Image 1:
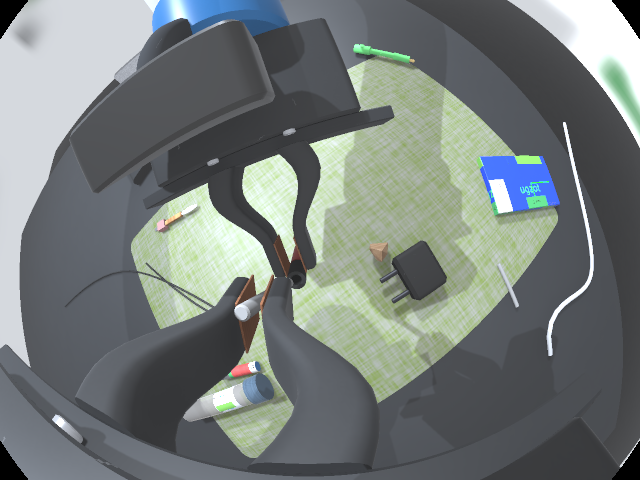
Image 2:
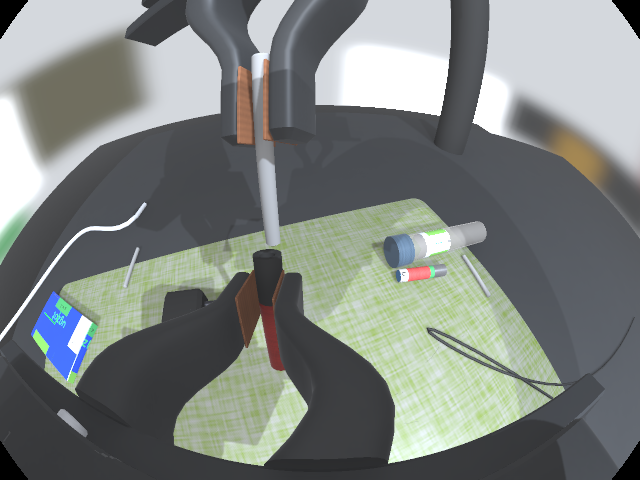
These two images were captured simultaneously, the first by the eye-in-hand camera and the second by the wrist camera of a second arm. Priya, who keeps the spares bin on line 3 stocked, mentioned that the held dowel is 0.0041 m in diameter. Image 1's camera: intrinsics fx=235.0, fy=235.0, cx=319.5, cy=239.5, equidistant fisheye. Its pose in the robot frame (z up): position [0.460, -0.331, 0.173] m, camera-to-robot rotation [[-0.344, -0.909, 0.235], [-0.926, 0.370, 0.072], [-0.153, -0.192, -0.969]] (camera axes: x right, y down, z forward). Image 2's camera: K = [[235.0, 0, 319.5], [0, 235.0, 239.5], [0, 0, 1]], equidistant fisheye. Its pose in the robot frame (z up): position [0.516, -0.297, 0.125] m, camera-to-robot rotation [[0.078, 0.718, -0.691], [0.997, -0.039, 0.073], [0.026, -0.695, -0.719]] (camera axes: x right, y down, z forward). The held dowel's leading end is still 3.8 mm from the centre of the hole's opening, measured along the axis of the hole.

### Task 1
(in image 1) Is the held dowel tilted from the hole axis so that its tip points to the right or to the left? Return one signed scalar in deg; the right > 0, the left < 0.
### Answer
11
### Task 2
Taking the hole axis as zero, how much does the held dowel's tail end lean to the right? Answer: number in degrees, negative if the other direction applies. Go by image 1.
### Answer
-11
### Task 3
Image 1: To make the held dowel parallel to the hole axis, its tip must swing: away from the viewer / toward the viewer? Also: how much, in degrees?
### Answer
toward, 15°
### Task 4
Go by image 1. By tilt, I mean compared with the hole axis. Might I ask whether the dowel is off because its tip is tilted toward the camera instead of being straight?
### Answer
No
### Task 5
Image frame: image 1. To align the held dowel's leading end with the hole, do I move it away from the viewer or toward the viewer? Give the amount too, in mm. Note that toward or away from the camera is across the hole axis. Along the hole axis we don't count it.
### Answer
0 mm
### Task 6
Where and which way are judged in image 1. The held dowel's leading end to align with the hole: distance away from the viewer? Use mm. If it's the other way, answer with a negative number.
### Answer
0
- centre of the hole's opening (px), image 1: [296, 280]
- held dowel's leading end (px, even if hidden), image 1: [288, 282]
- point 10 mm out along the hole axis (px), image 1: [294, 291]
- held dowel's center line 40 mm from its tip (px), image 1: [253, 305]
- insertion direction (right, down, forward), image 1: [-0.03, -0.26, 0.96]
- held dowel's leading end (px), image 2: [273, 243]
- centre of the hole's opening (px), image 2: [266, 253]
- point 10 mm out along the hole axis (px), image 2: [264, 220]
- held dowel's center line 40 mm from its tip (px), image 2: [261, 87]
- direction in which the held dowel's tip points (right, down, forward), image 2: [-0.02, 0.81, 0.59]
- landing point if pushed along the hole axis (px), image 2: [274, 255]
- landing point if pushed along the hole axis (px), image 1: [289, 278]
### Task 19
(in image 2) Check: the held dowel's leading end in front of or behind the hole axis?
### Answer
in front
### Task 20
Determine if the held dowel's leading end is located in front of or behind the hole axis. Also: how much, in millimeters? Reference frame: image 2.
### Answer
in front, 2 mm
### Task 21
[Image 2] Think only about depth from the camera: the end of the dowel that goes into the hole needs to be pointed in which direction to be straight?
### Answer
Toward the camera
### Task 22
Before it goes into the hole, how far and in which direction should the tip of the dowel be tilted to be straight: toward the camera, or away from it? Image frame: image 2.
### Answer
18° toward the camera
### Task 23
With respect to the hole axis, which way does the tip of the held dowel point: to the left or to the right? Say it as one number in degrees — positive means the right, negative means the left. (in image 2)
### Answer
2
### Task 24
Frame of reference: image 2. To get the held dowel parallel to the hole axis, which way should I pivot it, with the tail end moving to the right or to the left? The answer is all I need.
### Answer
right
